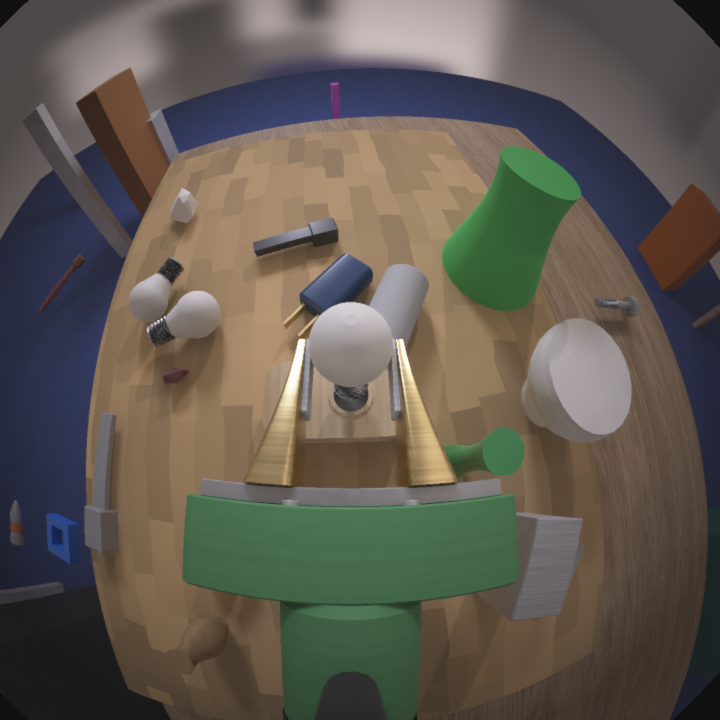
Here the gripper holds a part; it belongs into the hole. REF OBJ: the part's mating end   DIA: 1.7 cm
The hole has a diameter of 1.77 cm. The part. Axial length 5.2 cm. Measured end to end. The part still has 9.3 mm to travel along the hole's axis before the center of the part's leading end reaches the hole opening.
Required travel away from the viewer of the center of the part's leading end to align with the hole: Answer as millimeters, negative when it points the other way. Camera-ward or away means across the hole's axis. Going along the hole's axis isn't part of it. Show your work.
Leading end at (350, 384), hole at (351, 394)
Gap along the axis ≈ 9.3 mm
Pushed straight in, it lands at (351, 390)
Its miss has a component of 4.2 px away from the viewer
Scale that way ≈ 1.91 px/mm
Offset = 4.2 / 1.91 = 2.2 mm
Answer: -2.2
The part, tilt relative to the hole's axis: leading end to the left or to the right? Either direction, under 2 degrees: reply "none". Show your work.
Leading end at (350, 384)
50 mm back along its center line: (350, 322)
If it were straight, that would be at (349, 338)
The difference has a component of 1.5 px to the right
At about 3.07 px/mm, that's 1.5 / 3.07 = 0.5 mm
Its top leans asin(0.5 / 50) = 1° that way, so its leading end points to the left
Answer: none
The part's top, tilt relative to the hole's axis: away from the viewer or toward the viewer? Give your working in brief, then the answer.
If it were straight, the part would be seen about 17° from end-on
It's seen about 24° from end-on
Its top leans 24 - 17 = 7° away from the viewer, so its leading end points toward the viewer
Answer: away
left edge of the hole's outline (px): (333, 395)
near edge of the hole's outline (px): (351, 411)
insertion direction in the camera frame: [0.01, 0.37, 0.93]
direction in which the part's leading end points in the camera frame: [0.00, 0.48, 0.88]
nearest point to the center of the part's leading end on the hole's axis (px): (350, 389)
